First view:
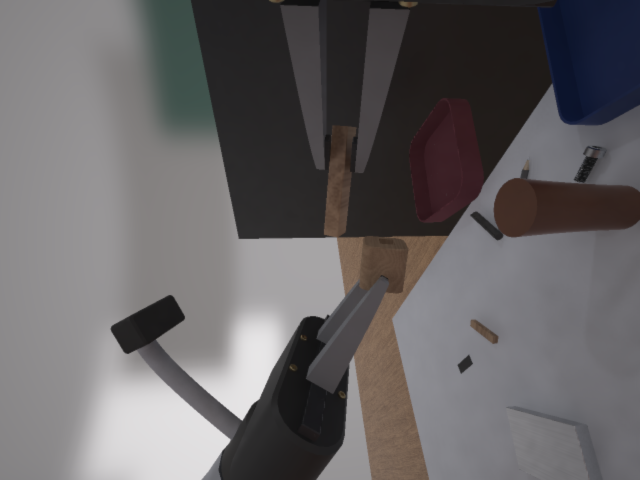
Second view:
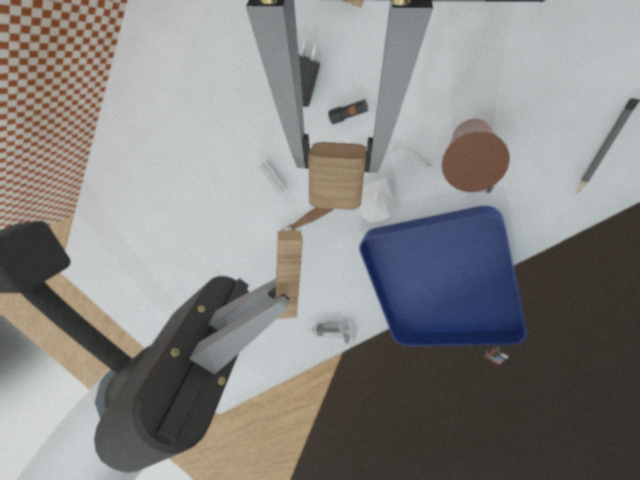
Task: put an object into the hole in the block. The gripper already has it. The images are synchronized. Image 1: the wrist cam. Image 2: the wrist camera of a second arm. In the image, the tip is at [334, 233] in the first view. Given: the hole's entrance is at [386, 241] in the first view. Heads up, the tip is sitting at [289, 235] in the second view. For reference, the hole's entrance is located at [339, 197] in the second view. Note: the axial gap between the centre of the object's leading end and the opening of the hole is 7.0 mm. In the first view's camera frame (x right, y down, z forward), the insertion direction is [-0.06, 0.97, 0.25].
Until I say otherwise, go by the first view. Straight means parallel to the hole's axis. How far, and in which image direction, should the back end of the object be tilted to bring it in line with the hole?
2° to the left

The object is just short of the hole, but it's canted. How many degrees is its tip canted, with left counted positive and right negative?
+2°

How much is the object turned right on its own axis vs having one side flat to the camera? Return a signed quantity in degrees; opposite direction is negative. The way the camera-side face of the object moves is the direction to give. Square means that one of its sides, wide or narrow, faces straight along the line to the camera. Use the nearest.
-22

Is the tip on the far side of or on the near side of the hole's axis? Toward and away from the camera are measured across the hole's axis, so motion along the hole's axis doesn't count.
Near side

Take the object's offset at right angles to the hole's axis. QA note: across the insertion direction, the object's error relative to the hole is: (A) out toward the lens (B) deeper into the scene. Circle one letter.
A

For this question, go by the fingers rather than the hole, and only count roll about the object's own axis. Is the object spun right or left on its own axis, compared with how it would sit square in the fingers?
Left

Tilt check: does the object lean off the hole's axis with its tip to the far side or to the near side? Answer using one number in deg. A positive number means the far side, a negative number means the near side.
5

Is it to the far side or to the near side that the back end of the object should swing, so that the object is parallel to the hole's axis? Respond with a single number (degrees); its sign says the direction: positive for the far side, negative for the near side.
5

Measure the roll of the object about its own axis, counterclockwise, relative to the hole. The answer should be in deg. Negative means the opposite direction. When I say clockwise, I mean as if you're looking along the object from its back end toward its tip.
-18

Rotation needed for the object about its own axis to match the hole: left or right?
Right
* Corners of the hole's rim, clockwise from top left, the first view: [378, 238], [393, 239], [395, 244], [379, 243]
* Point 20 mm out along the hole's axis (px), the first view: [390, 207]
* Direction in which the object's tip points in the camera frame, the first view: [-0.07, 0.94, 0.33]
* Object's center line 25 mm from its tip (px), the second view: [287, 275]
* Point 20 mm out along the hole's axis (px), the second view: [337, 230]
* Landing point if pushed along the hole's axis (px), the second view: [289, 222]
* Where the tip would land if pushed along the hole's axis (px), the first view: [333, 246]
